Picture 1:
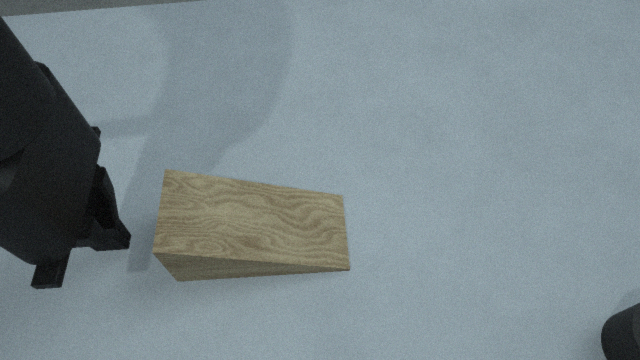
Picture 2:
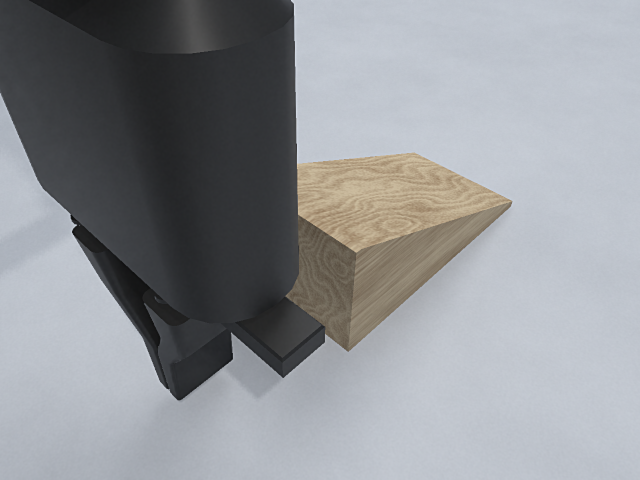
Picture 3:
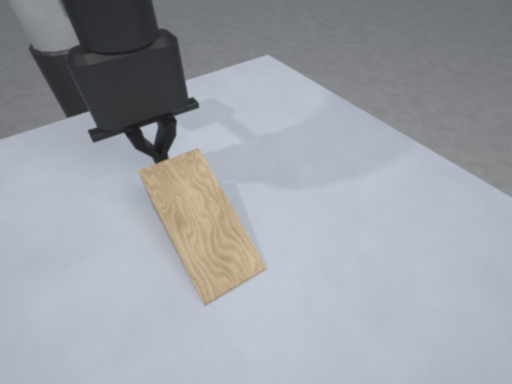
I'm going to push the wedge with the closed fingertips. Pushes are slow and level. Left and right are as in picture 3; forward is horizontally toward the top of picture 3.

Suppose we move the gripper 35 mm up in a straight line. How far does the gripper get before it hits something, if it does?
All the way
